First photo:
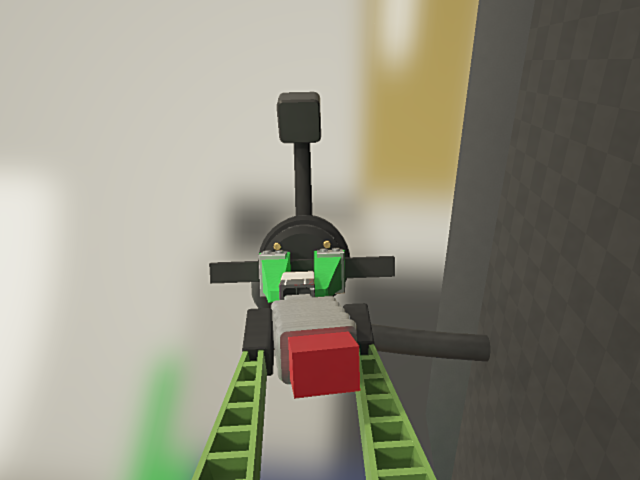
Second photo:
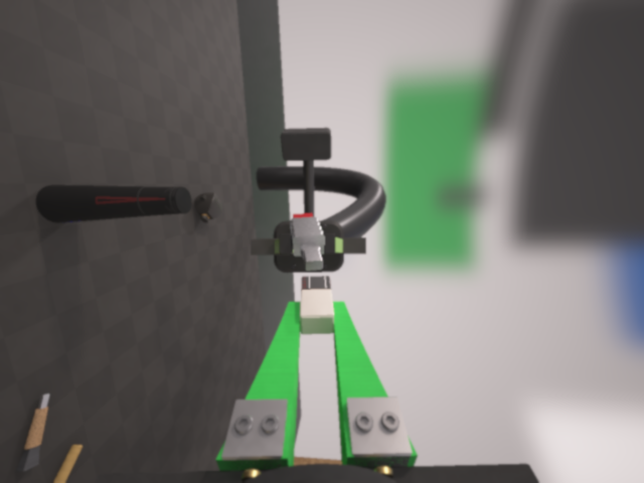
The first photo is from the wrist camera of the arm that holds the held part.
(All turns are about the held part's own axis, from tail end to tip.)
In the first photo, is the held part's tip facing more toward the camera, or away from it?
Away
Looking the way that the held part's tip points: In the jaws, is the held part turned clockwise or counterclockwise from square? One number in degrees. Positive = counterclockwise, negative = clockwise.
0
